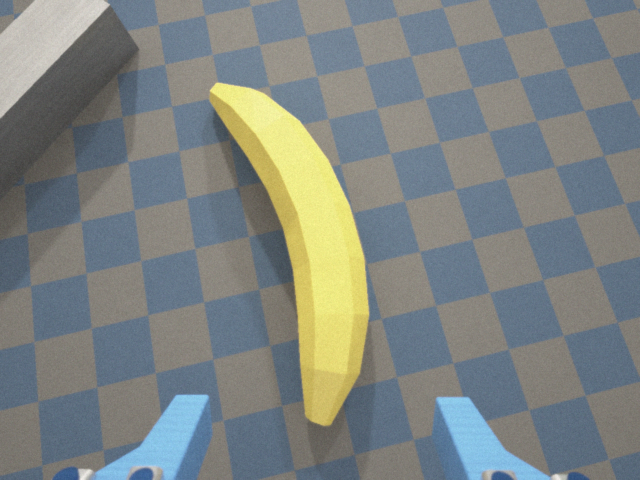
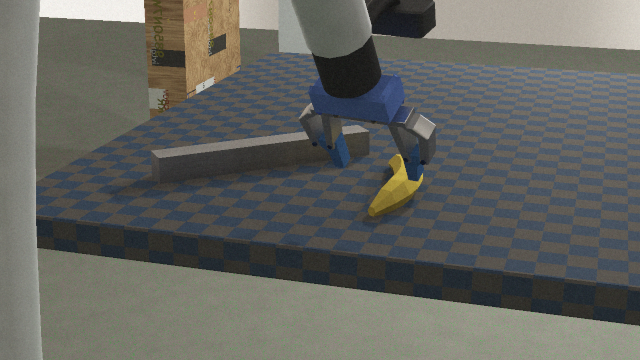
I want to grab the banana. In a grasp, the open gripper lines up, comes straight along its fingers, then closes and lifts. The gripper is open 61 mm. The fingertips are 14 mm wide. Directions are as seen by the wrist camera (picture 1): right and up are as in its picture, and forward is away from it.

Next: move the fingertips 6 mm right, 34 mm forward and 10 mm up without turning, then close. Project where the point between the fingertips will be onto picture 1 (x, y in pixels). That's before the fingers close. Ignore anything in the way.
(337, 345)

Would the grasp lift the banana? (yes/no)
yes
